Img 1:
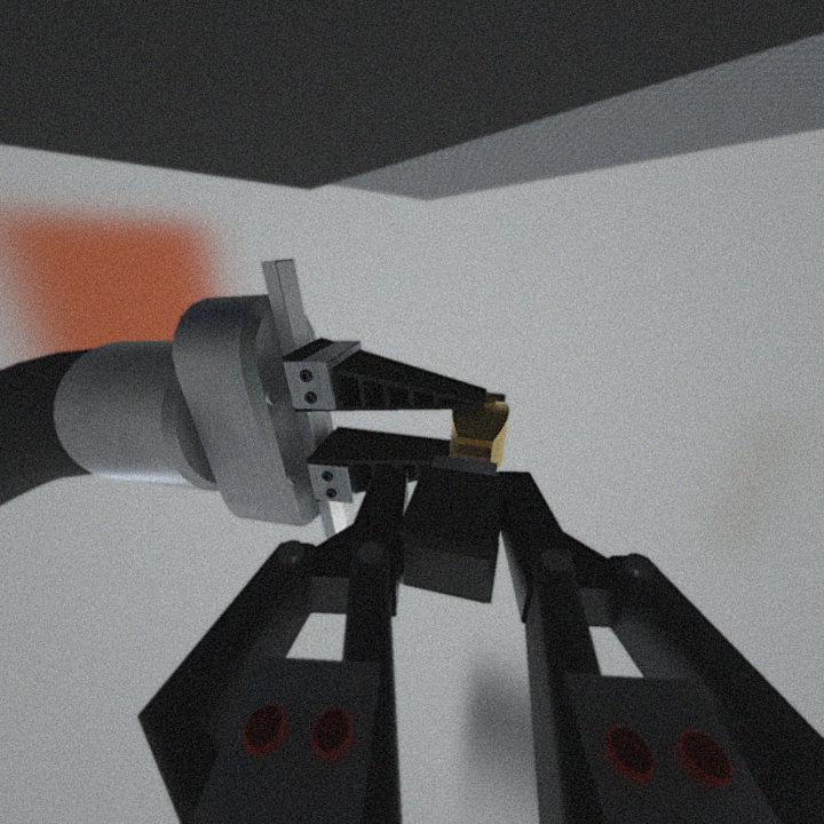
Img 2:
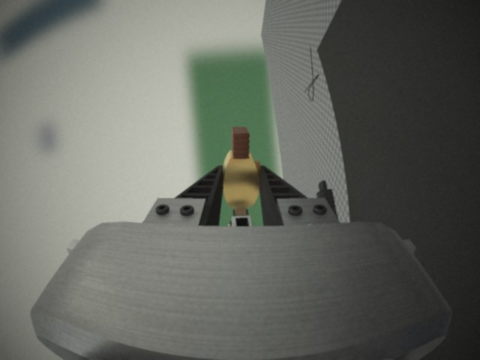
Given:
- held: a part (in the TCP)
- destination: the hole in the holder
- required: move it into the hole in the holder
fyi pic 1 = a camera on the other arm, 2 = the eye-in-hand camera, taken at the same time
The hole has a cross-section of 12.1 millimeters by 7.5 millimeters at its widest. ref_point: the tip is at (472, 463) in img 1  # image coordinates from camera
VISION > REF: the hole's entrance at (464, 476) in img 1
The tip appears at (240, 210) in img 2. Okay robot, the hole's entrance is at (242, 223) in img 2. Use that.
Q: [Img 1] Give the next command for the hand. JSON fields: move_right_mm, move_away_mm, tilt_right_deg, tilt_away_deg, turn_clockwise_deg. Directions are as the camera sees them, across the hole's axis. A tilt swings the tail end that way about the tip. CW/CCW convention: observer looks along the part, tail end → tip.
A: {"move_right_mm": -1.4, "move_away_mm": -1.2, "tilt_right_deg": 0, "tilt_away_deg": 0, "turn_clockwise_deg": 0}
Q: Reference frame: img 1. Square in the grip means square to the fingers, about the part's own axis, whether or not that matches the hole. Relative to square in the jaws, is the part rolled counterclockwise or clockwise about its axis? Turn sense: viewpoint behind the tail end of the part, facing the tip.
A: Counterclockwise
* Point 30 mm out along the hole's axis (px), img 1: (475, 427)
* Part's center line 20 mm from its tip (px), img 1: (478, 432)
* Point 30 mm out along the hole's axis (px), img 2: (242, 180)
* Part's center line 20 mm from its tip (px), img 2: (240, 181)
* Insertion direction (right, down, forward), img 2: [-0.01, 0.91, 0.42]
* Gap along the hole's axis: 8.9 mm
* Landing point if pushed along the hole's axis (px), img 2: (240, 222)
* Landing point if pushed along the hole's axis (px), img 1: (468, 481)
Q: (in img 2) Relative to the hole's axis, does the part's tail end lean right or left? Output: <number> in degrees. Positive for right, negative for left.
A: 0
